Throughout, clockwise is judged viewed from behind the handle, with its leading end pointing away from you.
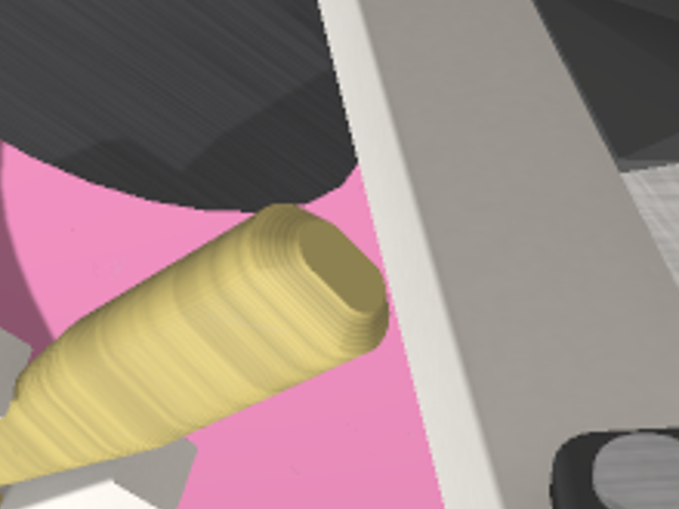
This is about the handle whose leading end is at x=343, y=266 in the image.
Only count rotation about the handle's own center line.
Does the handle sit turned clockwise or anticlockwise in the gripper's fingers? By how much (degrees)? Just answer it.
Anticlockwise, 16 deg
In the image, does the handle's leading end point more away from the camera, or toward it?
Toward
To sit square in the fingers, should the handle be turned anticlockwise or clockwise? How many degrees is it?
Clockwise, 16 deg
